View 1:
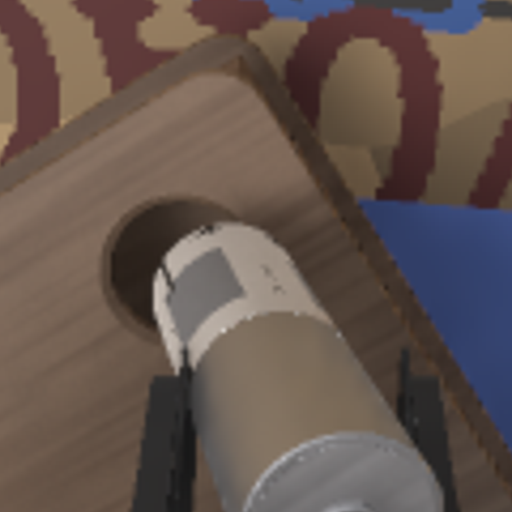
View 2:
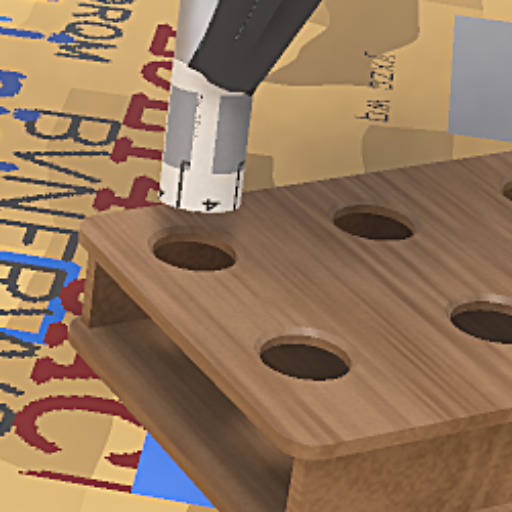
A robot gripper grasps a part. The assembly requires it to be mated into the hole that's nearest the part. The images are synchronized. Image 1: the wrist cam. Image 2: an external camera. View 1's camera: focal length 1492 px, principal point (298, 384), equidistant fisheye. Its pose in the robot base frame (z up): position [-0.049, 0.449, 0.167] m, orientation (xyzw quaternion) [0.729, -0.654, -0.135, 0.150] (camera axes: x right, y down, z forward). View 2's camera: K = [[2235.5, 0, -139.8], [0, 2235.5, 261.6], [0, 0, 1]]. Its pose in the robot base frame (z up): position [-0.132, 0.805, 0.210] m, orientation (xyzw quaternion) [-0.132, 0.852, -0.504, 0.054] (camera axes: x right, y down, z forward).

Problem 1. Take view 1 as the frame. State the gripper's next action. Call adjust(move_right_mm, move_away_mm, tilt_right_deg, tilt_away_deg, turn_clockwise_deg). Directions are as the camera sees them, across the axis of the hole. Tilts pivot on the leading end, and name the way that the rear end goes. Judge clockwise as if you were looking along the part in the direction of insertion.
adjust(-4.7, 1.1, -11, 3, 0)

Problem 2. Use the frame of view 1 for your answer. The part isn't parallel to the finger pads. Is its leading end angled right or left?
Left
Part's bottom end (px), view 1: (225, 292)
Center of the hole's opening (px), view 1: (180, 273)
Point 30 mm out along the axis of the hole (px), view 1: (154, 391)
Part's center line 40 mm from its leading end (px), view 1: (312, 468)
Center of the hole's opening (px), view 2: (195, 247)
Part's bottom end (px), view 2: (199, 202)
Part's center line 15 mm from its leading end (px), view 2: (208, 119)
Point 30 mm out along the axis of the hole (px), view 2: (215, 92)
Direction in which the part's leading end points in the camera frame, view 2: [-0.06, 0.95, 0.30]
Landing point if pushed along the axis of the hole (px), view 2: (194, 235)
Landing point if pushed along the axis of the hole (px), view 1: (228, 271)
